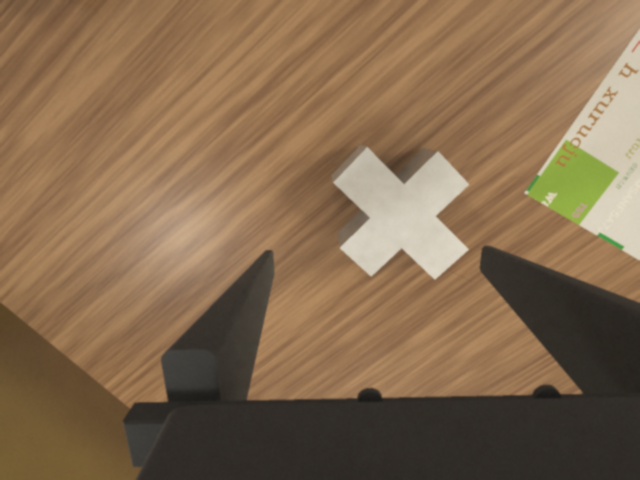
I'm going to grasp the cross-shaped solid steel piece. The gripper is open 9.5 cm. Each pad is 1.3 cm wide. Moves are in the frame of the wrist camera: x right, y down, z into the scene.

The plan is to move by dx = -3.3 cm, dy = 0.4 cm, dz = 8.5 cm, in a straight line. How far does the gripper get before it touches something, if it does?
About 3.9 cm

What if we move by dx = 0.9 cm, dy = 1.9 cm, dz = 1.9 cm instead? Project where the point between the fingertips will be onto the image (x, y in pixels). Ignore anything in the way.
(390, 294)

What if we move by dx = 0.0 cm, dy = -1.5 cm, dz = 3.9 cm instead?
(366, 230)
